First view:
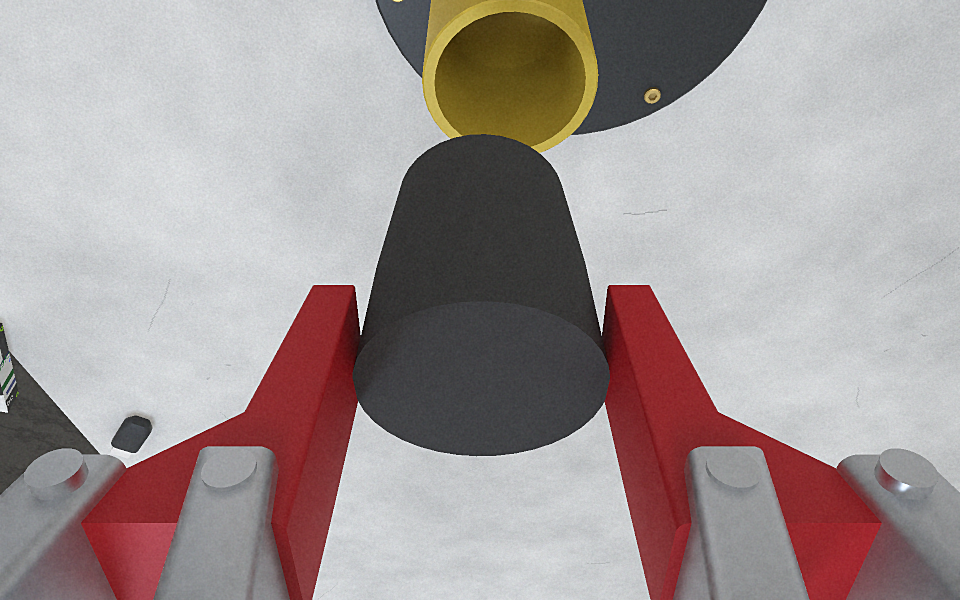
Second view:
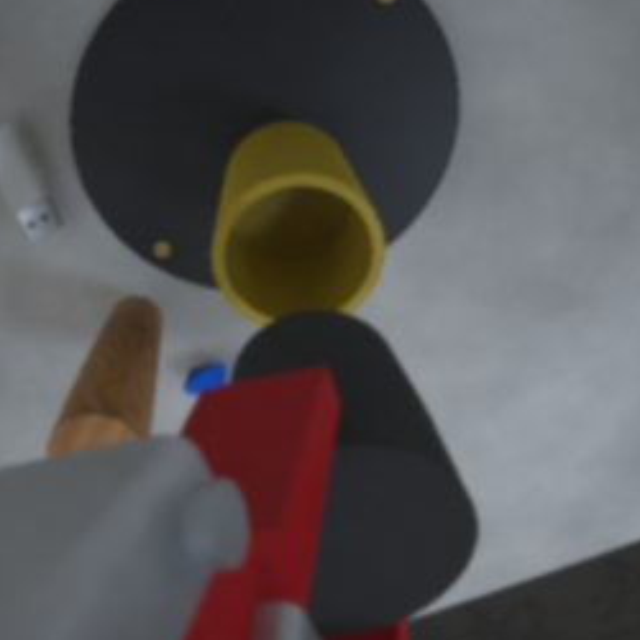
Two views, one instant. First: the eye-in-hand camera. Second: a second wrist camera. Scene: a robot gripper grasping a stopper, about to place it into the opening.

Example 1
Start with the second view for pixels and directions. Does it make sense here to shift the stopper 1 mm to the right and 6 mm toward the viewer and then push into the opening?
Yes. It's already straight, so go ahead.
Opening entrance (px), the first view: (509, 86)
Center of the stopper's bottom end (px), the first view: (481, 204)
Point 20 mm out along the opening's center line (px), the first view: (512, 138)
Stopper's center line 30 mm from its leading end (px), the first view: (481, 339)
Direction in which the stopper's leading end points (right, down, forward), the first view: [0.00, -0.72, 0.69]
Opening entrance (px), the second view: (299, 256)
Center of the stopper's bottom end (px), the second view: (314, 385)
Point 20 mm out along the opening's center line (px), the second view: (305, 293)
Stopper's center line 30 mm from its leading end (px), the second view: (335, 508)
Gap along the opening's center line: 43 mm
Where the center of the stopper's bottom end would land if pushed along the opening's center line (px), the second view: (298, 283)
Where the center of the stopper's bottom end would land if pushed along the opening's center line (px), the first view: (481, 78)
